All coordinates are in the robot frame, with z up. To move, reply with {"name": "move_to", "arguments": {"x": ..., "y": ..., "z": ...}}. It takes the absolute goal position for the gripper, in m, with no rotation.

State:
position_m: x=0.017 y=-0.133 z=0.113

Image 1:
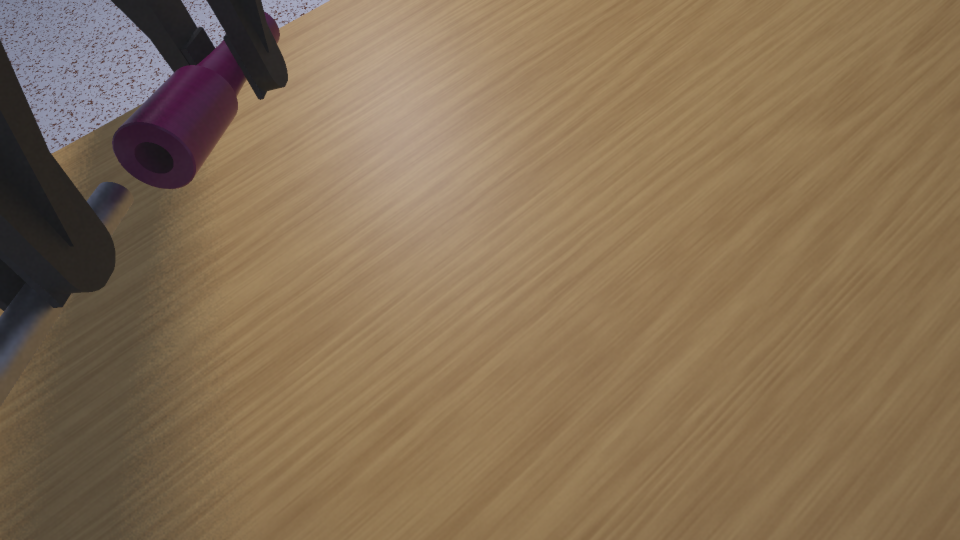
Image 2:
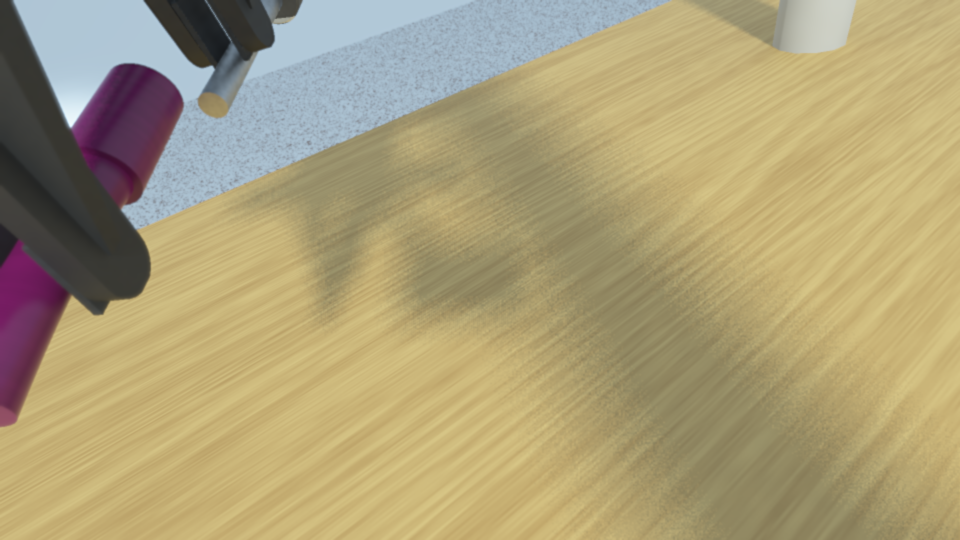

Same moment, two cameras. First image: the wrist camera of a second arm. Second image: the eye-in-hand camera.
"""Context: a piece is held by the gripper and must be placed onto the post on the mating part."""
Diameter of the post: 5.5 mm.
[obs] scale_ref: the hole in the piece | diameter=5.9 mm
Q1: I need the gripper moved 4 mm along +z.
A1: {"name": "move_to", "arguments": {"x": 0.017, "y": -0.133, "z": 0.117}}
